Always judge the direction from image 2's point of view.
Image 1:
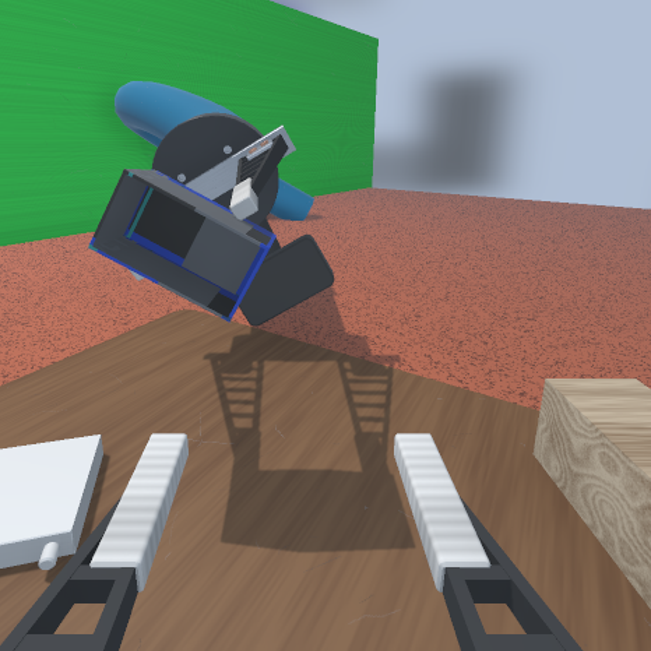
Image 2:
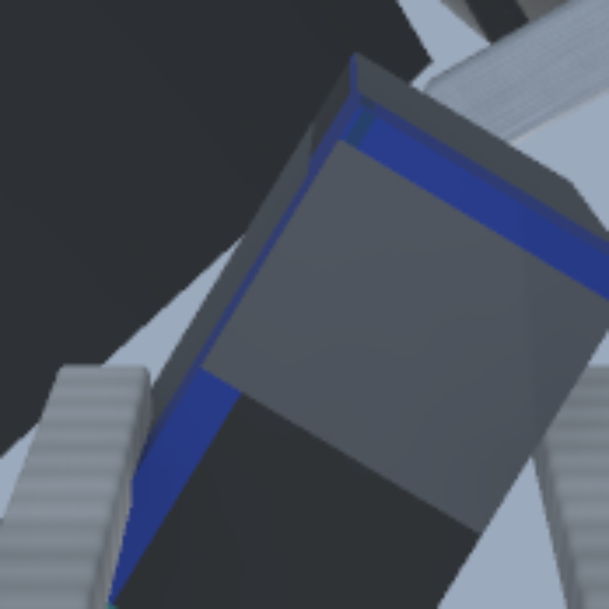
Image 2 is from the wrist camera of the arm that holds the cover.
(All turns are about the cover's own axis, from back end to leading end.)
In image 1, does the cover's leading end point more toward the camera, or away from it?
toward
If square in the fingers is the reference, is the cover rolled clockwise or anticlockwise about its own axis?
clockwise
